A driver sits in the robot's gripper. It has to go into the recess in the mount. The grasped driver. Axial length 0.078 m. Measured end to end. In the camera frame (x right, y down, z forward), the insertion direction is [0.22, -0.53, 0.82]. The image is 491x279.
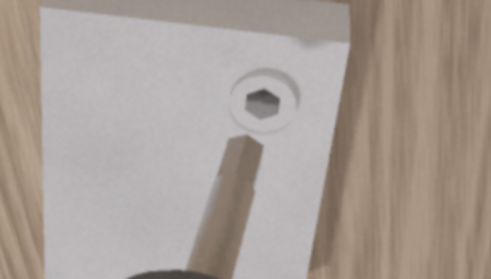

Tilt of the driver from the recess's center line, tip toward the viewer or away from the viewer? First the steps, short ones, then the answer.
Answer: If it were straight, the driver would be seen about 36° from end-on
It's seen about 42° from end-on
Its rear end leans 42 - 36 = 6° away from the viewer, so its tip points toward the viewer
Answer: toward
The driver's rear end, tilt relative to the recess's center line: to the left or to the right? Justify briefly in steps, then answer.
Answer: Tip at (245, 148)
20 mm back along its center line: (220, 235)
If it were straight, that would be at (234, 229)
The difference has a component of 13.3 px to the left
At about 7.02 px/mm, that's 13.3 / 7.02 = 1.9 mm
Its rear end leans asin(1.9 / 20) = 5° that way, so its tip points to the right
Answer: left
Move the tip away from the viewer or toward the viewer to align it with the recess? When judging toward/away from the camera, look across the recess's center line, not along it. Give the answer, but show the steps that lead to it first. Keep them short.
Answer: Tip at (245, 148), recess at (262, 104)
Gap along the axis ≈ 20.3 mm
Pushed straight in, it lands at (255, 81)
Its miss has a component of 22.1 px toward the viewer
Scale that way ≈ 4.68 px/mm
Offset = 22.1 / 4.68 = 4.7 mm
Answer: away
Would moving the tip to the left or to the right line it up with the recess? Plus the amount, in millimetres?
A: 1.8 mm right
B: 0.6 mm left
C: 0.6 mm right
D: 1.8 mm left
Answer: A
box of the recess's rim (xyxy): [244, 88, 280, 119]
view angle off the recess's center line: 34°
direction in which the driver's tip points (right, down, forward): [0.31, -0.58, 0.75]
